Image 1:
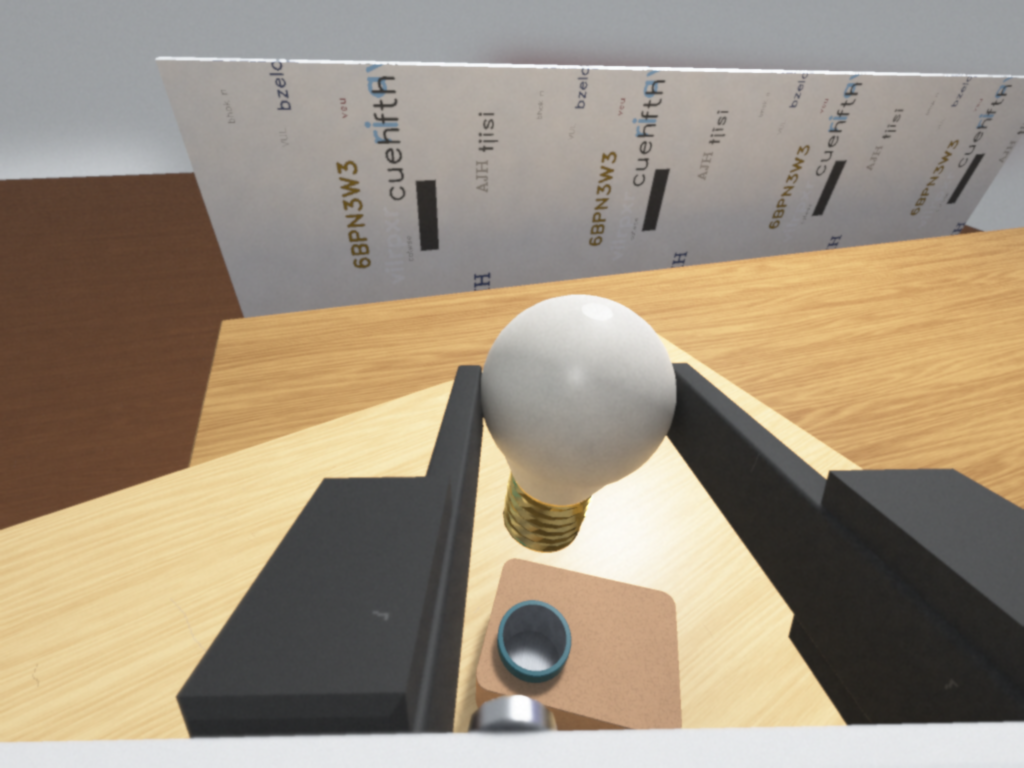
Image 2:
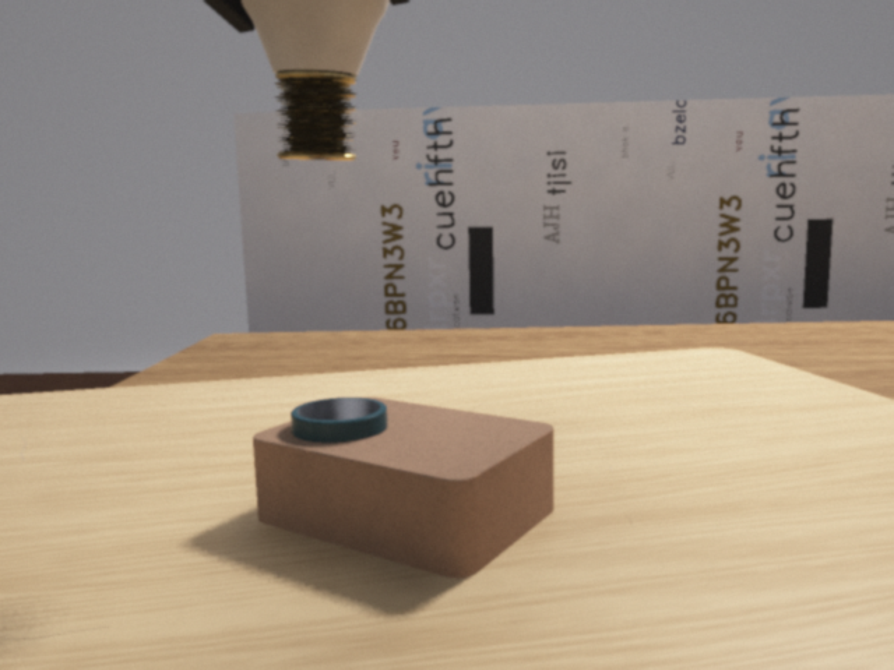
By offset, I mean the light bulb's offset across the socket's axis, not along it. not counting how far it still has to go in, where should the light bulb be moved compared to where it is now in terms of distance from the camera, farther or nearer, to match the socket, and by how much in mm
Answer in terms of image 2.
nearer, 2.9 mm

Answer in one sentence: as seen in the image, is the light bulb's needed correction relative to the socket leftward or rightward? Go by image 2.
Its needed correction is rightward.

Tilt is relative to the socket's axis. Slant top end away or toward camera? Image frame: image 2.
away

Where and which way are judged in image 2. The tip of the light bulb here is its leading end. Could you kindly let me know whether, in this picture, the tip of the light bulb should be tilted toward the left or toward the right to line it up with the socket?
The tip should be tilted toward the right.

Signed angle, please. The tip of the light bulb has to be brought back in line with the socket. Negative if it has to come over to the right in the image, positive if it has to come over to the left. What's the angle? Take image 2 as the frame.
-2.3°
